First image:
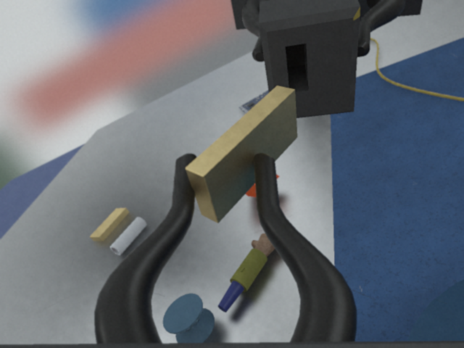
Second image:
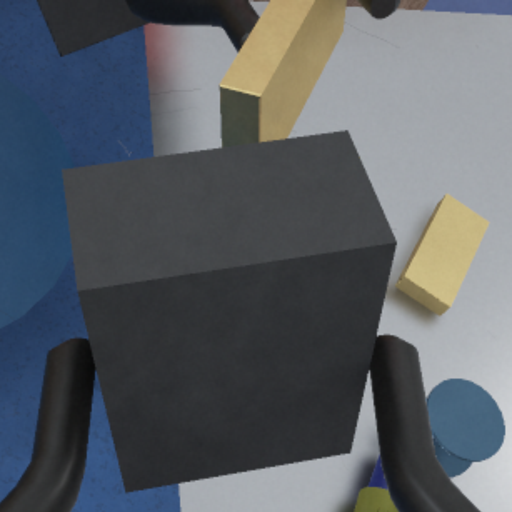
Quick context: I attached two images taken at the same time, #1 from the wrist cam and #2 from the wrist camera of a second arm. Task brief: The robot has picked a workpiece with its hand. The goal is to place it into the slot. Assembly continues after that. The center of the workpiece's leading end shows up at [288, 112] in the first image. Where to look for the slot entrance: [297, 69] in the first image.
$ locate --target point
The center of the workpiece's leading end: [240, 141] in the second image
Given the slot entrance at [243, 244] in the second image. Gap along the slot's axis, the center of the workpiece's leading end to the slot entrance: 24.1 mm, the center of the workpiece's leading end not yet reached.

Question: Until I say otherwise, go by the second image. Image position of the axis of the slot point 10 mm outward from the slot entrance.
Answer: [229, 197]
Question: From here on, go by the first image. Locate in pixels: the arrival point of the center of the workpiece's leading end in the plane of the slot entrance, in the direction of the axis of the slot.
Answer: [285, 74]
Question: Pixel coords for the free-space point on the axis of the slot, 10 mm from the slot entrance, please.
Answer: [298, 83]
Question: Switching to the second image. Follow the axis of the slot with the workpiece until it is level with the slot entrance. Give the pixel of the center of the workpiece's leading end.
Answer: [274, 248]
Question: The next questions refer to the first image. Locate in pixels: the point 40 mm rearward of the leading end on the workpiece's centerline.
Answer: [215, 184]
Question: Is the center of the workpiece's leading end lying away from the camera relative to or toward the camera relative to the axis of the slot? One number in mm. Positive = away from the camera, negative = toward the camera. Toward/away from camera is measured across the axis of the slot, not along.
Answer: 1.6
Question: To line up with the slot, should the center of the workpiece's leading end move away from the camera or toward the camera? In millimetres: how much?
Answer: Toward, 1.6 mm
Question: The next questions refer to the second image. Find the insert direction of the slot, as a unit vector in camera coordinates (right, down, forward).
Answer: [0.19, 0.81, -0.55]
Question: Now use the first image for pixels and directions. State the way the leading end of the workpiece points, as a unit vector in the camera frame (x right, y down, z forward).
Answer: [0.61, -0.62, 0.50]
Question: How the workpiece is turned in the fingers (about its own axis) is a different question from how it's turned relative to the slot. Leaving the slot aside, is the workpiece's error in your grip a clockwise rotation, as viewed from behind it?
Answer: No
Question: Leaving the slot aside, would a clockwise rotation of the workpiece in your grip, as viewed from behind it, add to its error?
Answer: No
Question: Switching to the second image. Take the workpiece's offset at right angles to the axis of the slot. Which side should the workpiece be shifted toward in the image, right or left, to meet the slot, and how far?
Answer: Left, 4.0 mm
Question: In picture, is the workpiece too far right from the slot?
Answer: Yes
